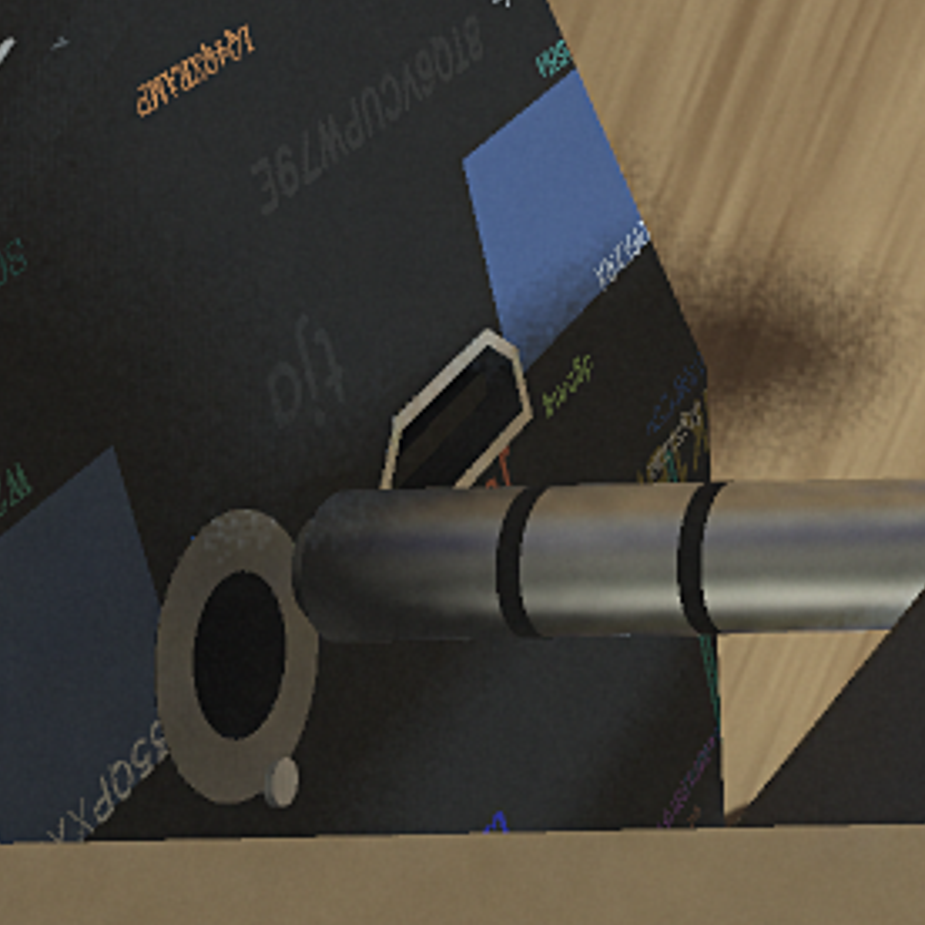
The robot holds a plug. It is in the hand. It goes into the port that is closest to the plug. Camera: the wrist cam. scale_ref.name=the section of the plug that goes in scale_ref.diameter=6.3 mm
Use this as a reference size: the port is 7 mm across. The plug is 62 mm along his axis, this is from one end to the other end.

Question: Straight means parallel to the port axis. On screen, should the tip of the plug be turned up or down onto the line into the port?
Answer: down

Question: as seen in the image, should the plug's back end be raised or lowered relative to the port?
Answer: it should be raised.

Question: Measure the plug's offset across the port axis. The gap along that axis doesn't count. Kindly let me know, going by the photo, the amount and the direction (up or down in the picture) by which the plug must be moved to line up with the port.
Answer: Down, 3.5 mm

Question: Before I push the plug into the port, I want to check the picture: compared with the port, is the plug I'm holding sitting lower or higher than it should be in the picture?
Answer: higher

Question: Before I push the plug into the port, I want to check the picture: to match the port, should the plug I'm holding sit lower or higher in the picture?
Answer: lower
